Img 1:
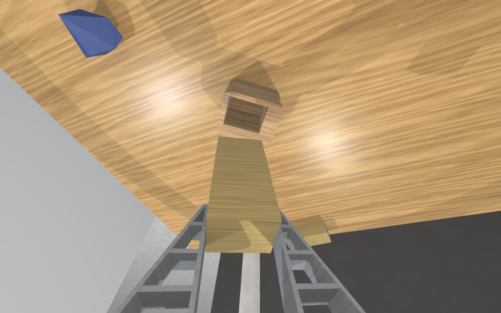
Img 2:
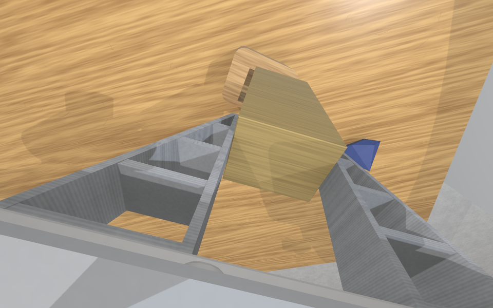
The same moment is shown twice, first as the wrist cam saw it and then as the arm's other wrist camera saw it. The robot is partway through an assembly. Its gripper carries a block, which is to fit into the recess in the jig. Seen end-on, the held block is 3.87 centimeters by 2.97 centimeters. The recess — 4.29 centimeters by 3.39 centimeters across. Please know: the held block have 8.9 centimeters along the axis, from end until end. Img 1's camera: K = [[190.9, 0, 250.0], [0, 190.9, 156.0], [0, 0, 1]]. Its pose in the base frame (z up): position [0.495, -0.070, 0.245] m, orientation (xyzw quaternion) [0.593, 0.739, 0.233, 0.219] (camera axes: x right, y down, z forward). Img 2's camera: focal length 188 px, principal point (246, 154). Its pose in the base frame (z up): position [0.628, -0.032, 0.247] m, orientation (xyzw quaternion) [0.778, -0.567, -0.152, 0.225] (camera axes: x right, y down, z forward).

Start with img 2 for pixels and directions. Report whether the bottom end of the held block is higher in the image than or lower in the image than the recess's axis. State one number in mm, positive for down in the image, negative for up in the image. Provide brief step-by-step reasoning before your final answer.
Tip at (274, 93), recess at (262, 93)
Gap along the axis ≈ 51.7 mm
Pushed straight in, it lands at (267, 80)
Its miss has a component of 12.2 px up in the image
Scale that way ≈ 1.02 px/mm
Offset = 12.2 / 1.02 = 12.0 mm
=> -12.0

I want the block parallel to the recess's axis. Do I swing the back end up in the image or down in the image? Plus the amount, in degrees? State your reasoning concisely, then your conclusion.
Tip at (274, 93)
50 mm back along its center line: (276, 121)
If it were straight, that would be at (288, 117)
The difference has a component of 5.0 px down in the image
At about 1.75 px/mm, that's 5.0 / 1.75 = 2.9 mm
Its back end leans asin(2.9 / 50) = 3° that way, so its tip points up in the image
=> Up, 3°

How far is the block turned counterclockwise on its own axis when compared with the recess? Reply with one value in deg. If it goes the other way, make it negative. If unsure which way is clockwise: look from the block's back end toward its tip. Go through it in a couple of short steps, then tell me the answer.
Across its tip, its midline runs from (250, 86) to (298, 101)
Matched to the recess, that would run from (251, 83) to (297, 103)
So it's rolled about 7° counterclockwise
=> 7

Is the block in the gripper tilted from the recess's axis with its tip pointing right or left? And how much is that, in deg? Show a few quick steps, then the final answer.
Tip at (274, 93)
50 mm back along its center line: (276, 121)
If it were straight, that would be at (288, 117)
The difference has a component of 11.6 px left
At about 1.83 px/mm, that's 11.6 / 1.83 = 6.3 mm
Its back end leans asin(6.3 / 50) = 7° that way, so its tip points right
=> Right, 7°
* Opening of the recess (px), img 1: (245, 115)
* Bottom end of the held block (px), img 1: (238, 152)
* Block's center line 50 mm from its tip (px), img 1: (239, 189)
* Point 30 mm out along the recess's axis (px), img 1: (242, 129)
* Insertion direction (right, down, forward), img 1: [0.05, -0.60, 0.80]
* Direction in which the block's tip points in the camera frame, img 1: [-0.07, -0.55, 0.84]
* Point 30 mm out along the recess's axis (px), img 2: (265, 101)
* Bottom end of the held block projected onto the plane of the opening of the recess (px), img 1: (242, 125)

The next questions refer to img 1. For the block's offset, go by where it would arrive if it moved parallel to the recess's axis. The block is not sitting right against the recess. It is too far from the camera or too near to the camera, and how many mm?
Too far from the camera, by 12.6 mm.

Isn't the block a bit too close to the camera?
No
